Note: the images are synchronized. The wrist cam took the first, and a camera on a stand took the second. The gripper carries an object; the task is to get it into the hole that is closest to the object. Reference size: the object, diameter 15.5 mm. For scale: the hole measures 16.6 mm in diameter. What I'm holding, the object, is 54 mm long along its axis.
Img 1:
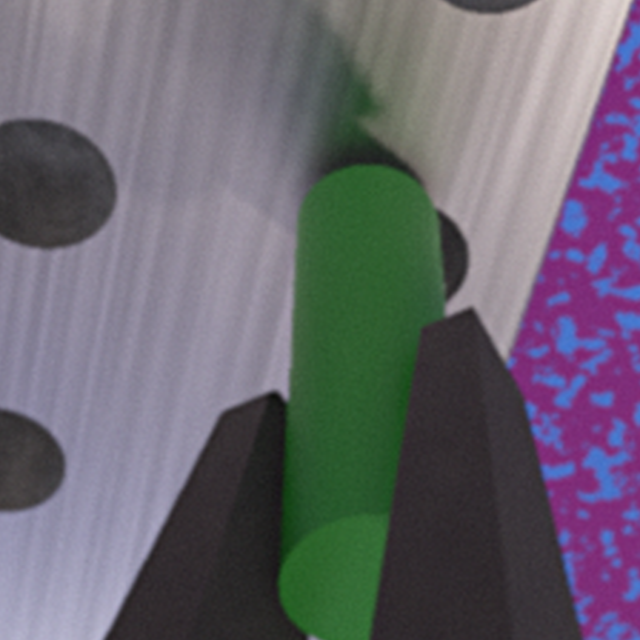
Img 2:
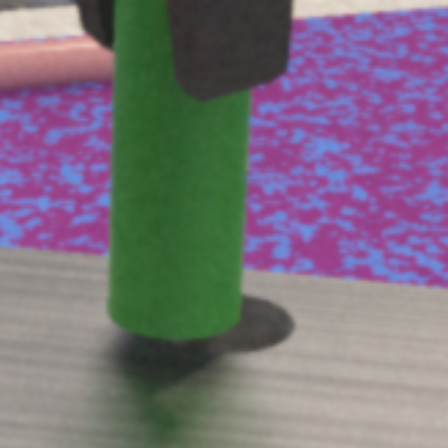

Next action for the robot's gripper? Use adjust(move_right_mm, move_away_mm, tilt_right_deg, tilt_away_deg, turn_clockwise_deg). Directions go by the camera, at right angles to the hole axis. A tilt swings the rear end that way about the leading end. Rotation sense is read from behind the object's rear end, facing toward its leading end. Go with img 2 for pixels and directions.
adjust(6.0, 3.7, 0, -2, 0)

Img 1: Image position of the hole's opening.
[396, 260]

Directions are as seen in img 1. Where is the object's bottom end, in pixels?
[367, 226]

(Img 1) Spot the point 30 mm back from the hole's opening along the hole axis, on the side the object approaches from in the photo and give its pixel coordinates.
[393, 428]

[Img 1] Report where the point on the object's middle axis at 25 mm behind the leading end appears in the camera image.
[370, 365]

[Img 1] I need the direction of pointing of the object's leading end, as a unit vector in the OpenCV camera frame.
[-0.08, -0.53, 0.84]

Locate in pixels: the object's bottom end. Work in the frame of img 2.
[173, 312]

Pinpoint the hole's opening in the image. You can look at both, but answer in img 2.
[224, 322]

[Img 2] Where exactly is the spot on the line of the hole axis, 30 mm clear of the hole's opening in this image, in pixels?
[234, 79]

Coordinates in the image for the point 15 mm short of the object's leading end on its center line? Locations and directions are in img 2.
[178, 189]

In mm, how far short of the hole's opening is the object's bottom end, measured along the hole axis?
3 mm

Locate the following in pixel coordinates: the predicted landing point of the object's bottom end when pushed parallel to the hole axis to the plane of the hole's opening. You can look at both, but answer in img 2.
[173, 334]

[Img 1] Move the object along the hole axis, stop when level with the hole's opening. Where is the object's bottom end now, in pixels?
[368, 212]

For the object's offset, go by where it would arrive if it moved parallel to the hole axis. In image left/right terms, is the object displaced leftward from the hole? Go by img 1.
Yes
